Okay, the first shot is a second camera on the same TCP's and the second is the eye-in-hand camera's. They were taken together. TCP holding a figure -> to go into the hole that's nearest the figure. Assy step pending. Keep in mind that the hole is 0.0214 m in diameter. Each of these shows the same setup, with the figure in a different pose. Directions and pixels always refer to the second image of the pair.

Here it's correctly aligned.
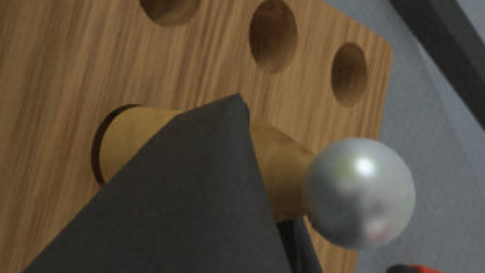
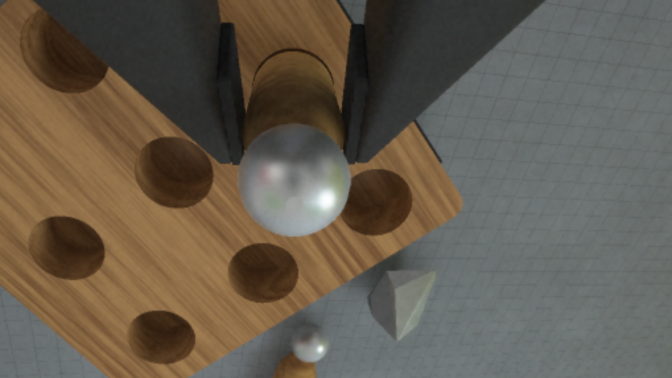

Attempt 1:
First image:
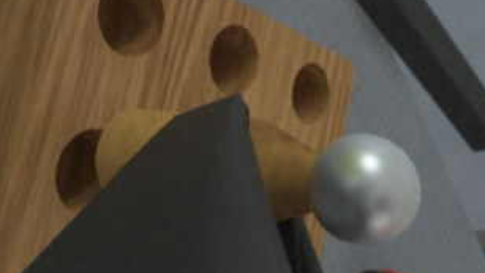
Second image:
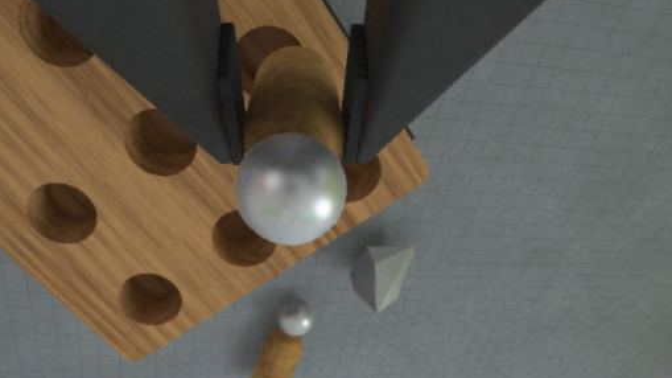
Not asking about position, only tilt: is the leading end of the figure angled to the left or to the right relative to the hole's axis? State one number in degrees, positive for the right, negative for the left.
1

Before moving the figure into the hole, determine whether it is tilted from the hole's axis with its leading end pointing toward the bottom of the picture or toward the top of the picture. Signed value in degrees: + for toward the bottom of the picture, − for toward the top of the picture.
-3

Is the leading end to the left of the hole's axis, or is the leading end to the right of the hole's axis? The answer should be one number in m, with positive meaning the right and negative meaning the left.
0.0074
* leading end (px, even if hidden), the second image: (295, 86)
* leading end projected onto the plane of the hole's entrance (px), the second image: (295, 70)
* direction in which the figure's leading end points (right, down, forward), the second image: [-0.03, -0.48, 0.88]
